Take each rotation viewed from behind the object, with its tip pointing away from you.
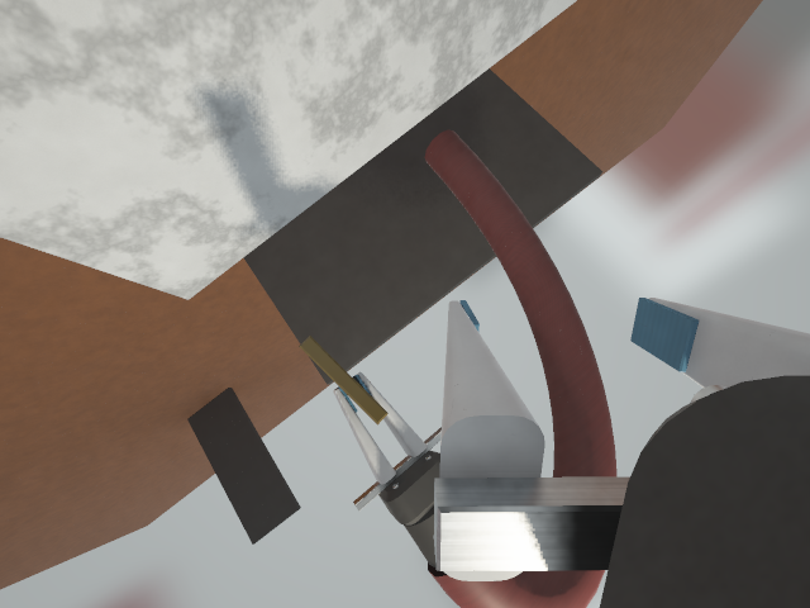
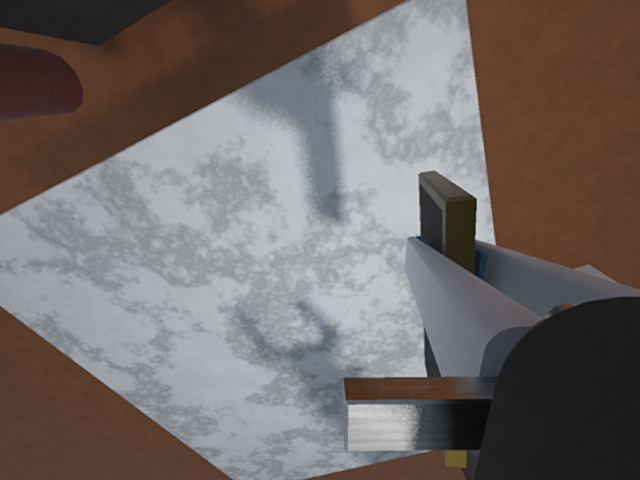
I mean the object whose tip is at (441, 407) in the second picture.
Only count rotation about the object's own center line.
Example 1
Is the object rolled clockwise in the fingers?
Yes
